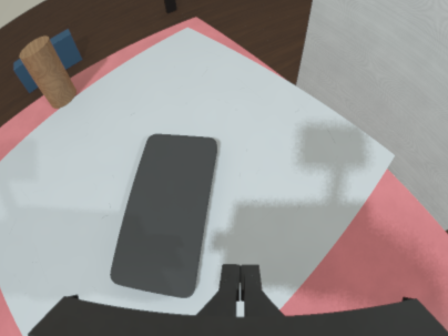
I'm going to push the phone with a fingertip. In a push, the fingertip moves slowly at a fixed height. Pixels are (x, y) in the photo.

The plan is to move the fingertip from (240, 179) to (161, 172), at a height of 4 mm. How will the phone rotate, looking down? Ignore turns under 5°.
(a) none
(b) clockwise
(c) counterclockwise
c
